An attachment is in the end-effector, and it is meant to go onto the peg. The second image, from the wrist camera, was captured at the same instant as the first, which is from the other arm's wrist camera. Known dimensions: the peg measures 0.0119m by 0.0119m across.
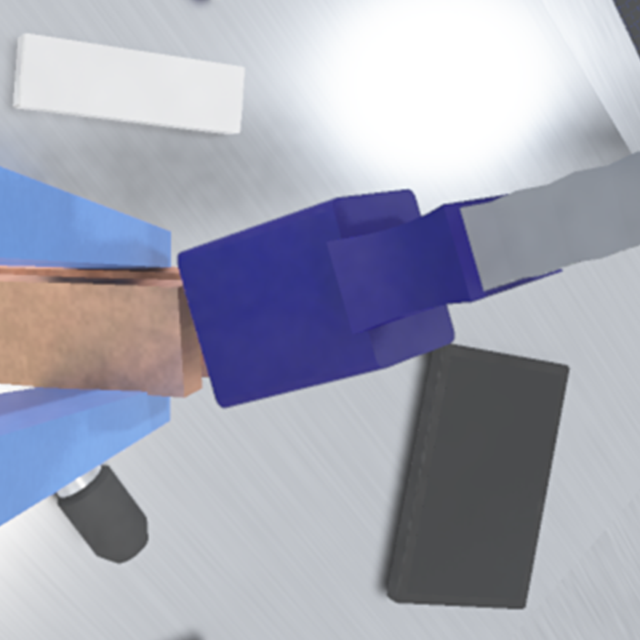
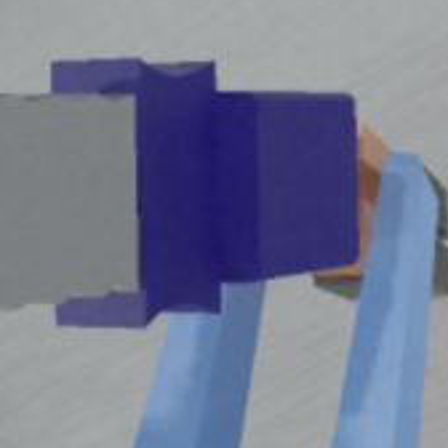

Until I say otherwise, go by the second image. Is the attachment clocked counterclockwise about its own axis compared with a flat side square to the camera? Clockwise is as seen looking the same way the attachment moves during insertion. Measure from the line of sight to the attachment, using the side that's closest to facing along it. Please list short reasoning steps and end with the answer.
Across its leading end, its midline runs from (280, 94) to (284, 265)
Square to the camera, that would run from (276, 94) to (288, 265)
So it's rolled about 3° clockwise
Answer: no
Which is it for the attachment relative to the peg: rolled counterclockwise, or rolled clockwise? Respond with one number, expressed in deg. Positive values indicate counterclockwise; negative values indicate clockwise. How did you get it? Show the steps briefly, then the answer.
Across its leading end, its midline runs from (280, 94) to (284, 265)
Matched to the peg, that would run from (275, 94) to (289, 265)
So it's rolled about 4° clockwise
Answer: -4
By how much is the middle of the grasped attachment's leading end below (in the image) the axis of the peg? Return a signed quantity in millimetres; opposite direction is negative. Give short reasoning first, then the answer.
Leading end at (282, 179), peg at (305, 183)
Gap along the axis ≈ 4.3 mm
Pushed straight on, it lands at (290, 185)
Its miss has a component of 1.7 px down in the image
Scale that way ≈ 9.97 px/mm
Offset = 1.7 / 9.97 = 0.2 mm
Answer: 0.2
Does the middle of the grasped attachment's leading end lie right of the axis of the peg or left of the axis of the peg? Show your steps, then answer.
Leading end at (282, 179), peg at (305, 183)
Gap along the axis ≈ 4.3 mm
Pushed straight on, it lands at (290, 185)
Its miss has a component of 14.5 px left
Scale that way ≈ 9.86 px/mm
Offset = 14.5 / 9.86 = 1.5 mm
Answer: left
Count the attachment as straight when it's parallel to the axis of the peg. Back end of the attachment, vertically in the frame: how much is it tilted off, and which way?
8°, down
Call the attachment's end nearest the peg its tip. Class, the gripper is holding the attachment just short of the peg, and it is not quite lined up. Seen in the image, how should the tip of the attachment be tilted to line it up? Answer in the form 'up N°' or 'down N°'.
down 8°
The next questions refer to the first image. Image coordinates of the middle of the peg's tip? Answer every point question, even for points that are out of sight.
(208, 330)
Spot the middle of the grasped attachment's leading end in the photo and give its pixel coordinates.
(243, 319)
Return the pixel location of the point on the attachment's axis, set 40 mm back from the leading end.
(583, 218)
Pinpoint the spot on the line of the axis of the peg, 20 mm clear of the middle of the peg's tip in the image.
(379, 339)
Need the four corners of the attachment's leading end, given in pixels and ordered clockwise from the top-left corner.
(171, 253), (266, 237), (306, 378), (216, 411)
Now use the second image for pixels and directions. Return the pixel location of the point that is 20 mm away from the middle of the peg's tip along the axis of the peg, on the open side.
(265, 156)
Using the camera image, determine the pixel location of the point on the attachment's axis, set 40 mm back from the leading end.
(42, 197)
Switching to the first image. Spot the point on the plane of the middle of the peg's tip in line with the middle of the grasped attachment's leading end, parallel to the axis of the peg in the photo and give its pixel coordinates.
(207, 317)
